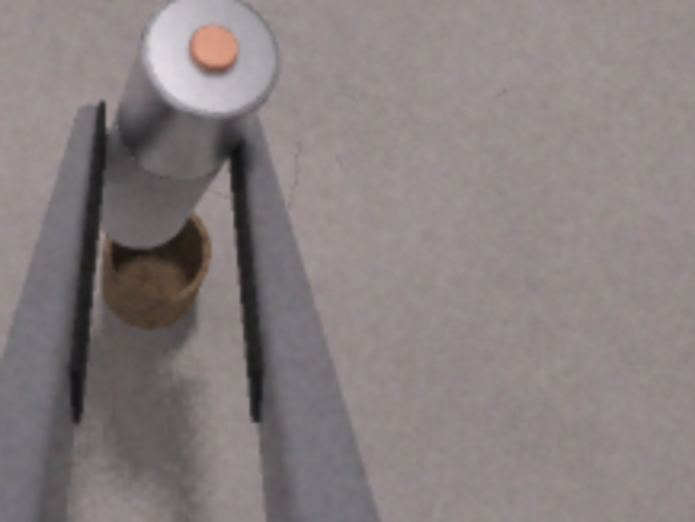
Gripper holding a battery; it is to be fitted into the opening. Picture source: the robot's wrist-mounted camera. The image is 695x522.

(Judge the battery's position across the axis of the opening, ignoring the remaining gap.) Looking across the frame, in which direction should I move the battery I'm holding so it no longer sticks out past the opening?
To the right.
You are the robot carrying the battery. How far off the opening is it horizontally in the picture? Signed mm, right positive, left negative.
-4.6 mm
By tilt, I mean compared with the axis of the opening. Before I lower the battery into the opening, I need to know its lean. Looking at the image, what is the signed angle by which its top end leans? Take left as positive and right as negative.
-5.1°
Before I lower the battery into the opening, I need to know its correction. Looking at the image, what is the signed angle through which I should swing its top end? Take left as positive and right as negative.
5.1°
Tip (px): (139, 199)
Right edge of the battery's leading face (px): (189, 202)
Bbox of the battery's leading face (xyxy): [89, 151, 188, 249]
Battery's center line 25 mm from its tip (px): (169, 138)
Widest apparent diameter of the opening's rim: 94 px
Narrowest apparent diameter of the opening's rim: 92 px
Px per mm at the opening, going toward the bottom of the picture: 6.0
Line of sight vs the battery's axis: 18.7°
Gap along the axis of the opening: 28.4 mm
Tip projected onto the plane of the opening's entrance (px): (130, 250)
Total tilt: 5.1°
